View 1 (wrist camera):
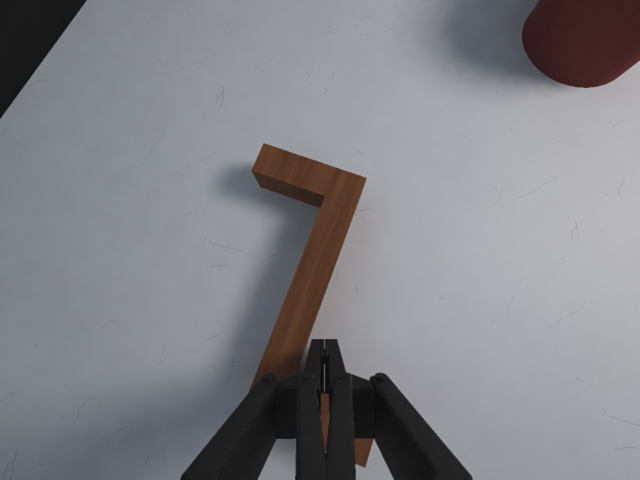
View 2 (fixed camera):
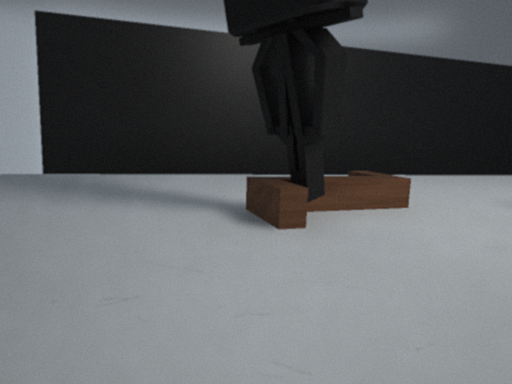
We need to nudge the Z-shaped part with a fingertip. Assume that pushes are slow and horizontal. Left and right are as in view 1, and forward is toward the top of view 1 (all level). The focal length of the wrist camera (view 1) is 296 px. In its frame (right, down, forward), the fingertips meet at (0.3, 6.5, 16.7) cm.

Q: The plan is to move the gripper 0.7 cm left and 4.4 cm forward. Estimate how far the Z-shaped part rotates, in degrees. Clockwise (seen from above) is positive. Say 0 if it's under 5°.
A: 0
